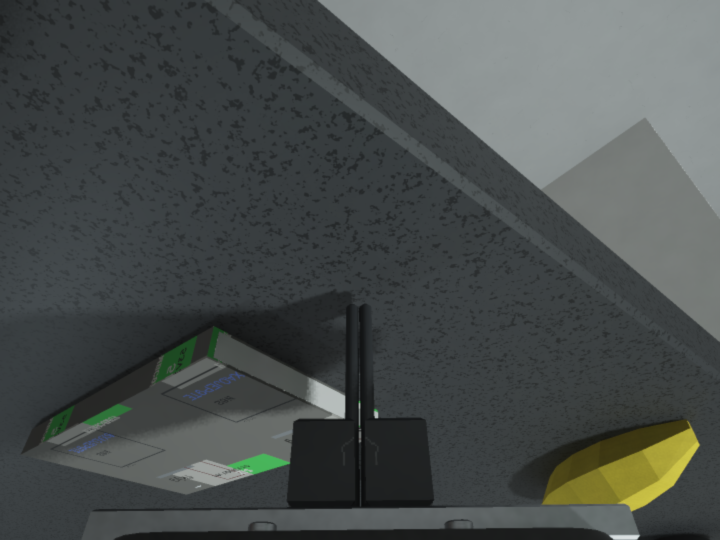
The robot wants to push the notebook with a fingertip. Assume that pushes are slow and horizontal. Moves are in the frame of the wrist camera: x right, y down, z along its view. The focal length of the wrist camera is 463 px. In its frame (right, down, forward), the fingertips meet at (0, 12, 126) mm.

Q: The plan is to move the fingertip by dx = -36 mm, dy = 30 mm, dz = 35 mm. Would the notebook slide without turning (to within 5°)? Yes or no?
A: Yes
